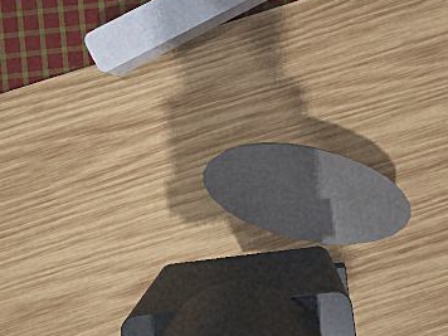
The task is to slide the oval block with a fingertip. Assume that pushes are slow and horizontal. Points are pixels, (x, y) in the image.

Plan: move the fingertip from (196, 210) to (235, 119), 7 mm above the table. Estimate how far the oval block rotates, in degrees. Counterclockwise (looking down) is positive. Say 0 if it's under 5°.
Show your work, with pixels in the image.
In the image, it goes mostly up.
The center of mass is at (304, 190).
The push's line passes left of the center of mass.
Pushing up, left of the center of mass, turns it clockwise.
Answer: -35
